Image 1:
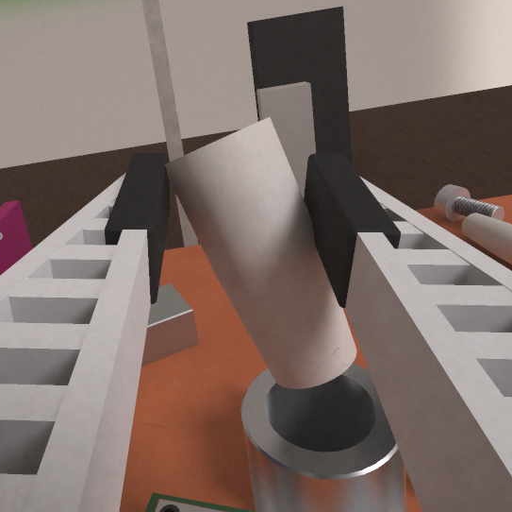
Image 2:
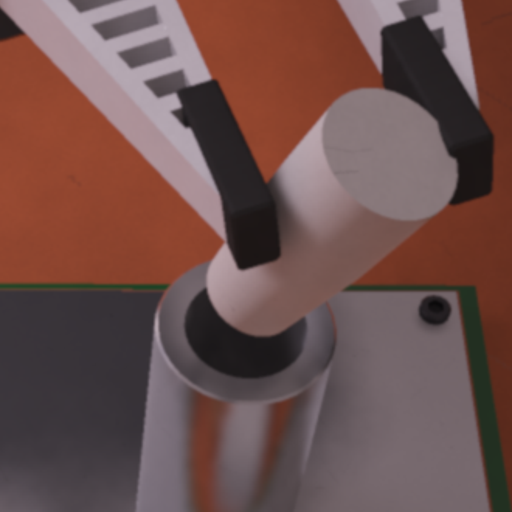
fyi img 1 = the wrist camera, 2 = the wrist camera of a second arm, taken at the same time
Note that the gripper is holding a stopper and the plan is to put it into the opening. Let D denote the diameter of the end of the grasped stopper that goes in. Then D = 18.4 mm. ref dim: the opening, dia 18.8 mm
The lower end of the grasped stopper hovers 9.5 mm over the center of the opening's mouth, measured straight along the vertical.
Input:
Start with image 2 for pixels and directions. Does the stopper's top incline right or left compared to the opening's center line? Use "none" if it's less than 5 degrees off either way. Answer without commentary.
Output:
Right
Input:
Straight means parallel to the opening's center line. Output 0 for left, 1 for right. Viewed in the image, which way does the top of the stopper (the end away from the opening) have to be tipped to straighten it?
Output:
0
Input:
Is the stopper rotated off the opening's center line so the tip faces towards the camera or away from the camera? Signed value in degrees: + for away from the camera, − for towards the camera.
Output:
4
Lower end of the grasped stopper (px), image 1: [313, 361]
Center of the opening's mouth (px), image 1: [318, 406]
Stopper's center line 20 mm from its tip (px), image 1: [266, 255]
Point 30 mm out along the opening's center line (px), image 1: [304, 253]
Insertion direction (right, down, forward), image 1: [0.16, 0.94, 0.29]
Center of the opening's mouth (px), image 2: [245, 326]
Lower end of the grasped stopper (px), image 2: [253, 290]
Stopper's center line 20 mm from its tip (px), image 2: [315, 228]
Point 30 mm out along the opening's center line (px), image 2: [267, 204]
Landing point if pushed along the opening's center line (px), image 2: [246, 326]
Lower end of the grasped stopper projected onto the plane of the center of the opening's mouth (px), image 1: [317, 406]
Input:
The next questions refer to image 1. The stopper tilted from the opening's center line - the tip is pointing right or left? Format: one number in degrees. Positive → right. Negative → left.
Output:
18
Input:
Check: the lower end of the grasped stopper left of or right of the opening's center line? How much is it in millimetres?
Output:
0 mm
